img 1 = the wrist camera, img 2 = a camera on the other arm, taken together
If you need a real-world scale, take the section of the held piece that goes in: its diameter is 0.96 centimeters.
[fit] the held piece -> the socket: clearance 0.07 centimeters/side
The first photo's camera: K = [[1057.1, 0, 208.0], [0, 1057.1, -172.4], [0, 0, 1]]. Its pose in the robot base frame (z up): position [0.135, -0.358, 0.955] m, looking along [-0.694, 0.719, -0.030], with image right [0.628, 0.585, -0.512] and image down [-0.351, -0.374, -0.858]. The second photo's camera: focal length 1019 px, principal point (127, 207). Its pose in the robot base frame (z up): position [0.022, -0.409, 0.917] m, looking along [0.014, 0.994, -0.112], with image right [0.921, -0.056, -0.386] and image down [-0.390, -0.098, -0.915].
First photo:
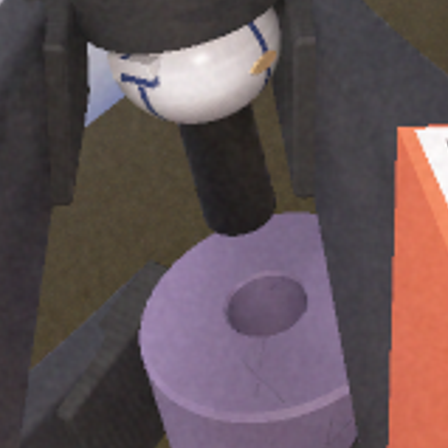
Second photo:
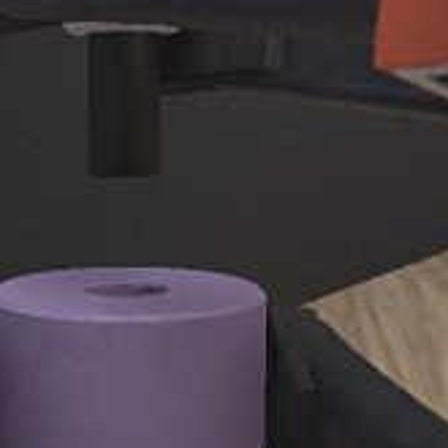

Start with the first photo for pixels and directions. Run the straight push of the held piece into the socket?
Yes. It's lined up and straight, so slide it straight in.
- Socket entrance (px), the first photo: (266, 302)
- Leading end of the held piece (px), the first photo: (240, 211)
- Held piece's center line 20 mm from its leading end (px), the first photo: (205, 79)
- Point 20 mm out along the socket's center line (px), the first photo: (233, 179)
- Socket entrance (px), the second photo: (124, 288)
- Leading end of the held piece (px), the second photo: (123, 175)
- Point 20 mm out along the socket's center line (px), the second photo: (124, 136)
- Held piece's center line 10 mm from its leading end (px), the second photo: (123, 98)
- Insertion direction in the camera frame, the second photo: [0.00, 1.00, 0.10]
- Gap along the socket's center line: 14.9 mm
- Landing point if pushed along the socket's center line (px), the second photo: (123, 288)
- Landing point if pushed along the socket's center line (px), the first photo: (265, 302)
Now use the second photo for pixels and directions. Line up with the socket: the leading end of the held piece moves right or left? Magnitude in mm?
0.1 mm right
